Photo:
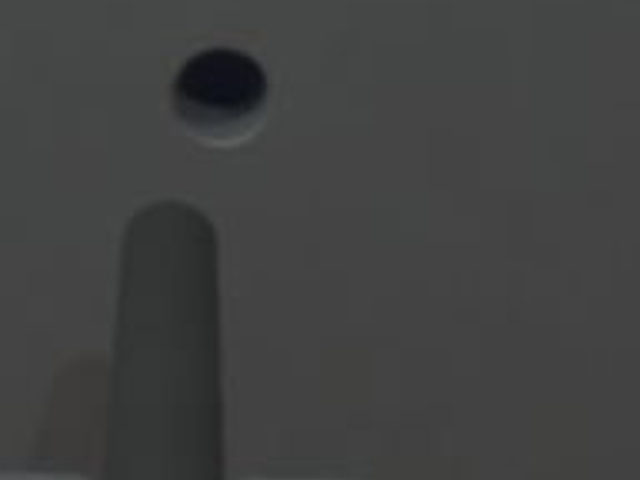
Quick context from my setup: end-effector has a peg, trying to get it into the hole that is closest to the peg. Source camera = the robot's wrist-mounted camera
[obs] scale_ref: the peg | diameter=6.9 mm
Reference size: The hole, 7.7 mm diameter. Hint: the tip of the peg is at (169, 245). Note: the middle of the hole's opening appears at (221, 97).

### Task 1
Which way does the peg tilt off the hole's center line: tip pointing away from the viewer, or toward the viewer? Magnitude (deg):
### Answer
0°

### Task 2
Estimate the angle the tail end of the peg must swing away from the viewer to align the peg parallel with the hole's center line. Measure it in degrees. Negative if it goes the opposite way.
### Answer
0

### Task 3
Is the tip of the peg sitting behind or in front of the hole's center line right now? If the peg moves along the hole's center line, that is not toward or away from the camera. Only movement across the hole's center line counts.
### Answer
behind

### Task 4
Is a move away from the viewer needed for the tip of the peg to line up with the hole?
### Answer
no

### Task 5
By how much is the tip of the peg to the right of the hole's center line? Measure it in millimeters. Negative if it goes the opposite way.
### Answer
-4.0
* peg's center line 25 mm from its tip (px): (164, 442)
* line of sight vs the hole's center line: 22°
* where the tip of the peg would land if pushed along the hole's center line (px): (172, 138)
